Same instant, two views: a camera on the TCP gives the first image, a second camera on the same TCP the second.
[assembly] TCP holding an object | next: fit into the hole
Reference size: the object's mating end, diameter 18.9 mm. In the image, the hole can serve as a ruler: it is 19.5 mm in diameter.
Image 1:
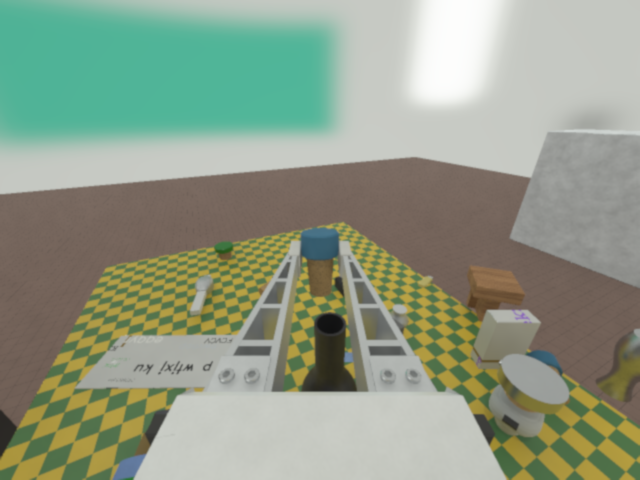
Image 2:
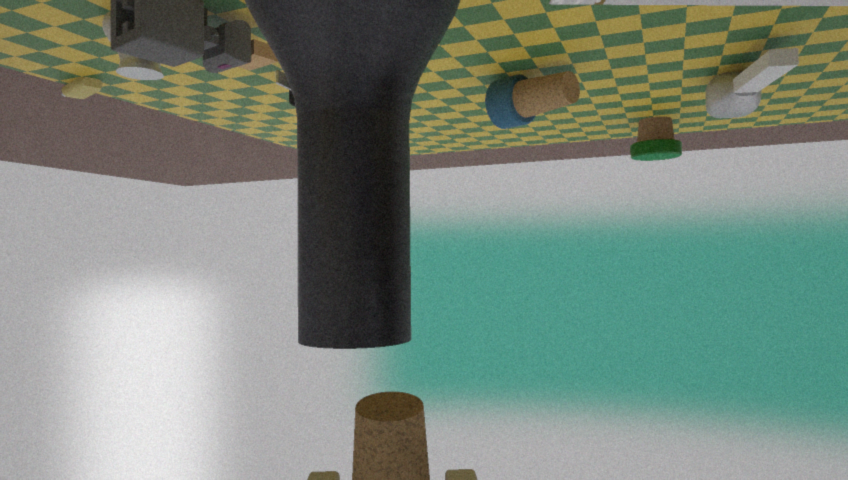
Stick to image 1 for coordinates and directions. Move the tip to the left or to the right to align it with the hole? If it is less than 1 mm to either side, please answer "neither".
right

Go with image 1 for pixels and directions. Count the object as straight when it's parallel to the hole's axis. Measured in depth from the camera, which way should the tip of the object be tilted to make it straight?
Away from the camera

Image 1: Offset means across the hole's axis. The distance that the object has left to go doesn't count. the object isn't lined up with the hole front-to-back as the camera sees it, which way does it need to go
forward, toward the camera

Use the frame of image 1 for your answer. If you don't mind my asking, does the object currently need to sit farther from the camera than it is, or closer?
closer

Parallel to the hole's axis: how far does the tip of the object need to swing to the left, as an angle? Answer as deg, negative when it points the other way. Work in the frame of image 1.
1

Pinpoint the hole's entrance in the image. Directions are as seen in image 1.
[330, 323]

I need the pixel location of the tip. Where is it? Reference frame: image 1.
[320, 291]

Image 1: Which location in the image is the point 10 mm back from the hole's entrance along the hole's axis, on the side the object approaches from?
[330, 312]

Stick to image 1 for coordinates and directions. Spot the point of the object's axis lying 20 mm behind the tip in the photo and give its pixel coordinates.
[320, 266]

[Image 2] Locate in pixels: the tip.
[389, 405]

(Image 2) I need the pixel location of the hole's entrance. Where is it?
[355, 340]

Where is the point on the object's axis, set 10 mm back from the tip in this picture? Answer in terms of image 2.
[390, 446]

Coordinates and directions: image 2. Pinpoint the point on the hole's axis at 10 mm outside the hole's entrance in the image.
[355, 388]

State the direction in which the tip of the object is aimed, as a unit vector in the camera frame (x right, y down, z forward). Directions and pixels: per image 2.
[-0.01, -0.99, -0.16]

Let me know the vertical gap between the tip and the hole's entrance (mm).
17

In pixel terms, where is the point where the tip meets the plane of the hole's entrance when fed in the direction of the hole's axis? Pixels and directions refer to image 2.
[389, 330]

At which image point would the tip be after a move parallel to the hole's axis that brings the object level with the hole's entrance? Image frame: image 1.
[320, 309]

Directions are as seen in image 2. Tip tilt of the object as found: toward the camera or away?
As found, the tip is tilted 11° toward the camera.

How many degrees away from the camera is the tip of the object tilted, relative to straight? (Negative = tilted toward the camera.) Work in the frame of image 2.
-11°
